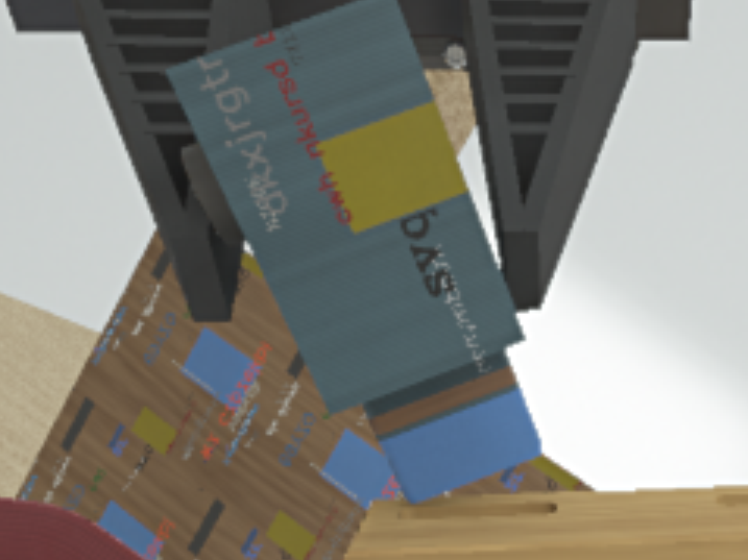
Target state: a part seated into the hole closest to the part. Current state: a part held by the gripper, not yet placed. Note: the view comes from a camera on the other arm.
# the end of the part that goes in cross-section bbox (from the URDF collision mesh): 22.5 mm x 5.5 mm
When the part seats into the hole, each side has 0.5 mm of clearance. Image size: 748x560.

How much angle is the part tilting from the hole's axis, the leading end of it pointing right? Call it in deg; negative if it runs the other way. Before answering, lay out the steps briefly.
Leading end at x=477, y=476
50 mm back along its center line: x=326, y=125
If it were straight, that would be at x=442, y=104
The difference has a component of 118.3 px left
At about 7.76 px/mm, that's 118.3 / 7.76 = 15.2 mm
Its rear end leans asin(15.2 / 50) = 18° that way, so its leading end points right
Answer: +18

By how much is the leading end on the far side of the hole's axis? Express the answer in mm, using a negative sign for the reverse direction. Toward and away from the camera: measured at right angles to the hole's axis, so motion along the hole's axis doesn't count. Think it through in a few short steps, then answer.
Leading end at x=477, y=476, hole at x=478, y=510
Gap along the axis ≈ 4.2 mm
Pushed straight in, it lands at x=479, y=503
Its miss has a component of 7.7 px farther from the camera
Scale that way ≈ 1.81 px/mm
Offset = 7.7 / 1.81 = 4.3 mm
Answer: +4.3

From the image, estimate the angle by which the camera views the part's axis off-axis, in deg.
78 deg

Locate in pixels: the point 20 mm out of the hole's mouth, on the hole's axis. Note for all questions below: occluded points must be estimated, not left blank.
x=465, y=374

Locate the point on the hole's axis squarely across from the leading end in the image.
x=475, y=483
